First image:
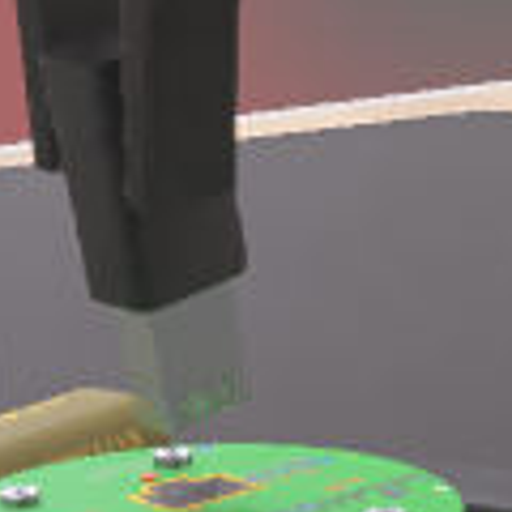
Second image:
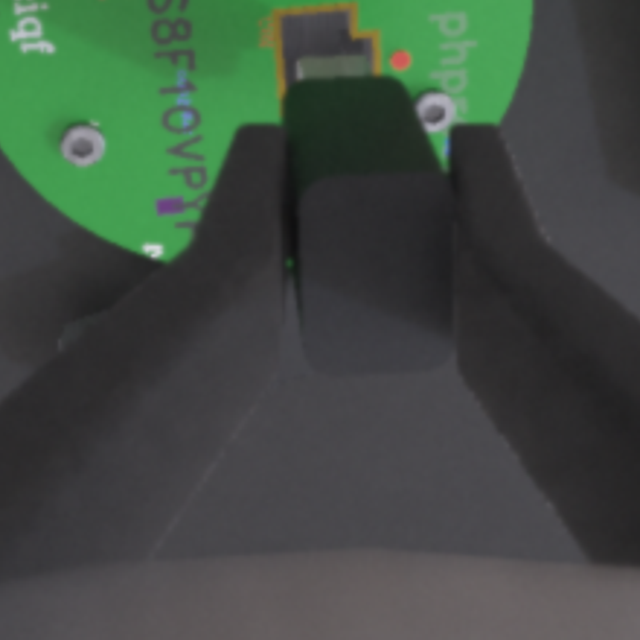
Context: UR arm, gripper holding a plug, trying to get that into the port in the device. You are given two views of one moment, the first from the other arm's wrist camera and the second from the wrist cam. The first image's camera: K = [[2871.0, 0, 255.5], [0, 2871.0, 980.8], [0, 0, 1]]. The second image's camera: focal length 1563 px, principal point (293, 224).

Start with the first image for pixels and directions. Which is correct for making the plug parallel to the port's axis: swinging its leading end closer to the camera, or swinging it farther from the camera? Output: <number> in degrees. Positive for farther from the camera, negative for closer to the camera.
-7
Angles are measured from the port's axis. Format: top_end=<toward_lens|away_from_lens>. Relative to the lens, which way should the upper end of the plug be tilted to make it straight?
top_end=away_from_lens
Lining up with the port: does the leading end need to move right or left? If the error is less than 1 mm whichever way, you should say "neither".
neither
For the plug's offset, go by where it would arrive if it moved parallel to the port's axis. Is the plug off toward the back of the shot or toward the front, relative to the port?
Toward the back
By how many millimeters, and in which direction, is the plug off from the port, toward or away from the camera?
1 mm away from the camera
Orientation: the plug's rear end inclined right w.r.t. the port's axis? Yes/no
no
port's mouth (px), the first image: (196, 493)
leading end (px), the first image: (194, 411)
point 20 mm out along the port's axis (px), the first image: (187, 317)
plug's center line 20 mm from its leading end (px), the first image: (161, 240)
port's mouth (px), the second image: (318, 66)
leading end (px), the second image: (333, 112)
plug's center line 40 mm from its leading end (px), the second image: (375, 265)
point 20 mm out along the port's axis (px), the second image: (338, 159)
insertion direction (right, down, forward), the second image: [-0.08, -0.51, 0.85]
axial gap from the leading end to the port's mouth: 9 mm
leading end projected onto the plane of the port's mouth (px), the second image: (323, 72)
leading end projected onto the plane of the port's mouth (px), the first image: (198, 490)
